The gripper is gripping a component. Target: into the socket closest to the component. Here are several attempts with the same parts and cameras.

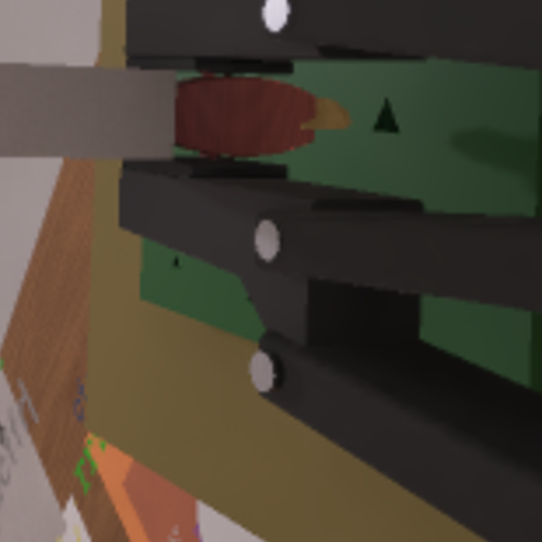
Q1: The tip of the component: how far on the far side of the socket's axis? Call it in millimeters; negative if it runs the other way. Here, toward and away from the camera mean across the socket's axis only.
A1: 0
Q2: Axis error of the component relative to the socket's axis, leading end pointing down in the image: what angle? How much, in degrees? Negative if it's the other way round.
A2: 0
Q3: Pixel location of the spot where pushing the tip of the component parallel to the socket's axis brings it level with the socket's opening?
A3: (385, 120)

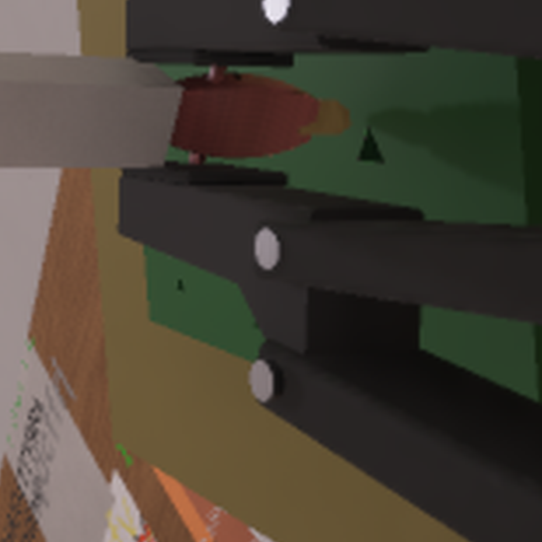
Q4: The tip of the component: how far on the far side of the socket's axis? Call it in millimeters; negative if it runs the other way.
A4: 2
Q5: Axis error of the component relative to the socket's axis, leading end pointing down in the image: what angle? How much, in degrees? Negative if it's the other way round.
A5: 7
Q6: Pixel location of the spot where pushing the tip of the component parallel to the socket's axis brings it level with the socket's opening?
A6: (356, 117)

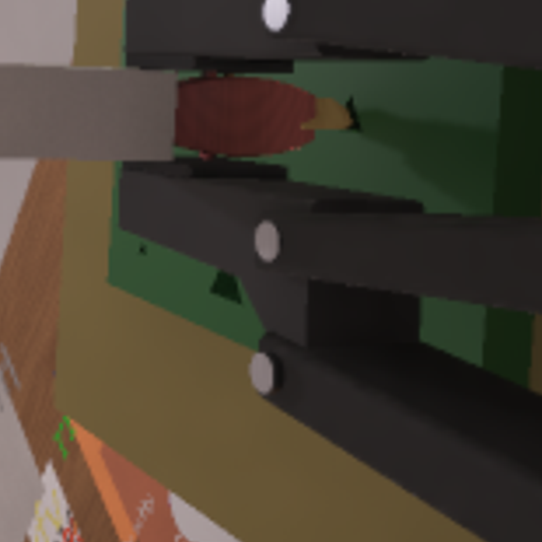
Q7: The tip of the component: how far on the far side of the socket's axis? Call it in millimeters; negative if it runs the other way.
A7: 0
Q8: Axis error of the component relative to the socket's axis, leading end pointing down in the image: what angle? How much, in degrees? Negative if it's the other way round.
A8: 0
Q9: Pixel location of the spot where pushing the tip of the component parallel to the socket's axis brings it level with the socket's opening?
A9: (348, 118)

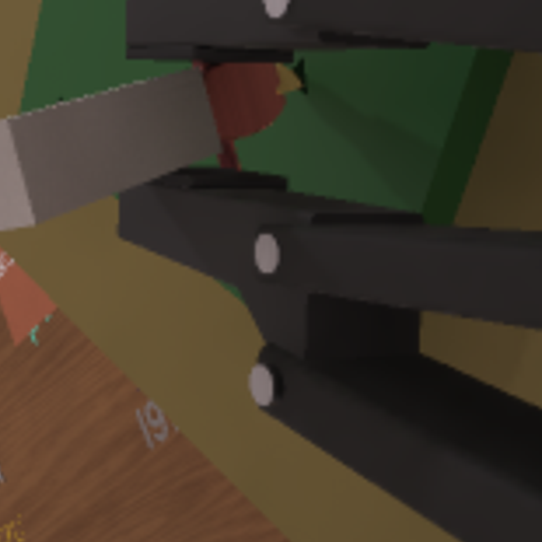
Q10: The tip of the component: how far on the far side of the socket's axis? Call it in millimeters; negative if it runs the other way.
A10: 0
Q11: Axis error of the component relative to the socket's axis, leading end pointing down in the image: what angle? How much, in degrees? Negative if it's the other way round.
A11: -8
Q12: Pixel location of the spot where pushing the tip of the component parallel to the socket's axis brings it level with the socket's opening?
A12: (296, 78)

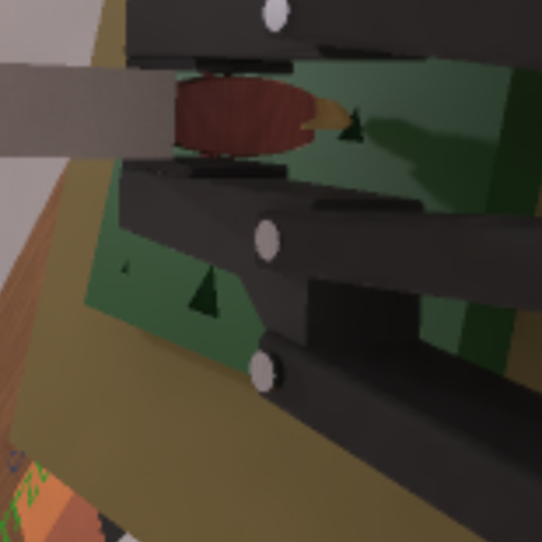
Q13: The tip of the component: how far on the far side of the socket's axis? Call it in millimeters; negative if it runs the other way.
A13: 0
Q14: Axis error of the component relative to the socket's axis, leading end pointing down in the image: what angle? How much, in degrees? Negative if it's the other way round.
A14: -11
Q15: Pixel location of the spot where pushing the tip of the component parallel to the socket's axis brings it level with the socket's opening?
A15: (355, 121)

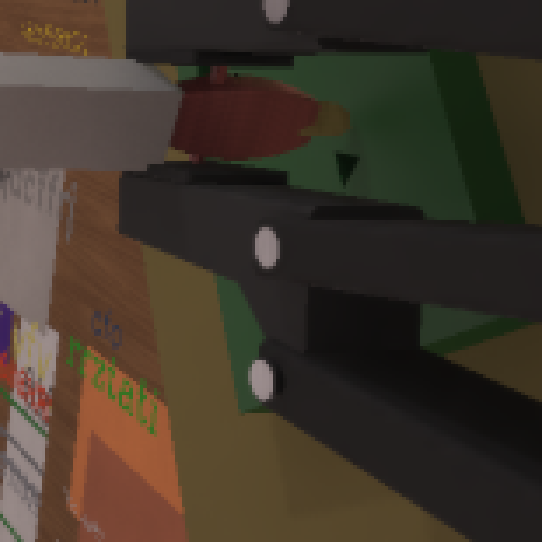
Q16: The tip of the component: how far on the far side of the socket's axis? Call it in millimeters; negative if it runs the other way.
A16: -1
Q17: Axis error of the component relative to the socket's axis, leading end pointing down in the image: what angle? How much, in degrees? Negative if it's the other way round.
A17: -2
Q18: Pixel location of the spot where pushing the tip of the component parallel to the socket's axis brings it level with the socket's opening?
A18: (351, 121)
